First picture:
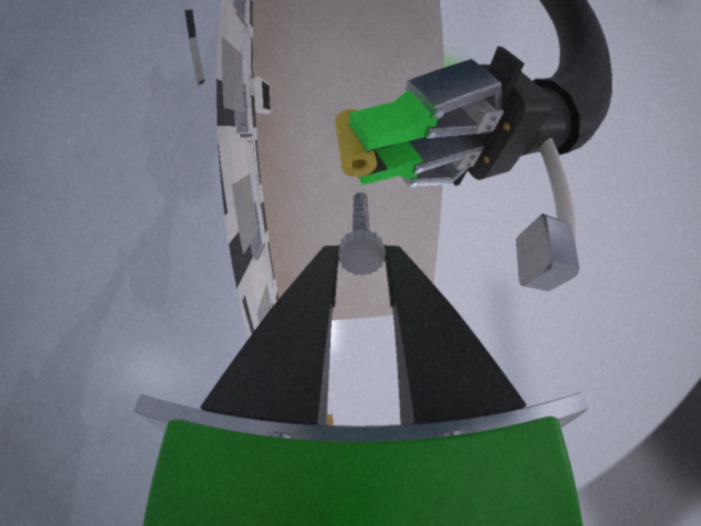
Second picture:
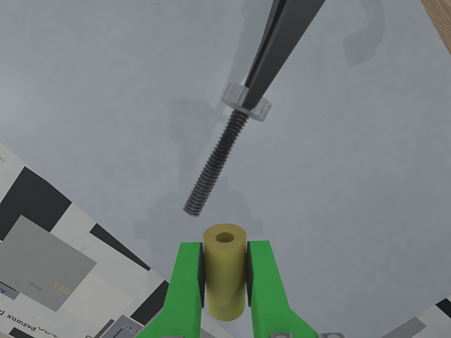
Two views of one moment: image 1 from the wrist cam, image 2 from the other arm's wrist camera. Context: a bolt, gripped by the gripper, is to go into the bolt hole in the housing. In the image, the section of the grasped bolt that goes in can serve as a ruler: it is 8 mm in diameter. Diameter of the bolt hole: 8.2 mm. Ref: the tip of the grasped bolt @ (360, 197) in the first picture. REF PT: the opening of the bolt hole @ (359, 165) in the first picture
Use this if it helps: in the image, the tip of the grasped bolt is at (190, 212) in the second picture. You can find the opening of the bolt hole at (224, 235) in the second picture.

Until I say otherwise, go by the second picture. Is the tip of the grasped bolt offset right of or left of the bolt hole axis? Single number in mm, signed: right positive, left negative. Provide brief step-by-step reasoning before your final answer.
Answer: Tip at (190, 212), bolt hole at (224, 235)
Gap along the axis ≈ 11.4 mm
Pushed straight in, it lands at (192, 235)
Its miss has a component of 32.5 px left
Scale that way ≈ 2.27 px/mm
Offset = 32.5 / 2.27 = 14.3 mm
Answer: -14.3
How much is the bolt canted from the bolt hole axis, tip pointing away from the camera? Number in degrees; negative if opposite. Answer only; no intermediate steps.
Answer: -7
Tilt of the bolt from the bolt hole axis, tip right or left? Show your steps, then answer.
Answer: Tip at (190, 212)
30 mm back along its center line: (222, 149)
If it were straight, that would be at (185, 143)
The difference has a component of 36.7 px right
At about 2.53 px/mm, that's 36.7 / 2.53 = 14.5 mm
Its rear end leans asin(14.5 / 30) = 29° that way, so its tip points left
Answer: Left
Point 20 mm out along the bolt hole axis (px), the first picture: (365, 195)
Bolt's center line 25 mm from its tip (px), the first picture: (360, 220)
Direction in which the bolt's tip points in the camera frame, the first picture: [0.02, -0.64, 0.77]
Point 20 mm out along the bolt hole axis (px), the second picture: (223, 193)
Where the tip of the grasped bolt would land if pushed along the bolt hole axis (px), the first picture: (357, 182)
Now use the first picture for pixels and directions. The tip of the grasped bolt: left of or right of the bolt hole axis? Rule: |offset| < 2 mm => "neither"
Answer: Left
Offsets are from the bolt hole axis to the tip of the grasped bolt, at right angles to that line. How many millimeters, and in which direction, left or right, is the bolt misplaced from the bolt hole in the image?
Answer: 2.8 mm, left
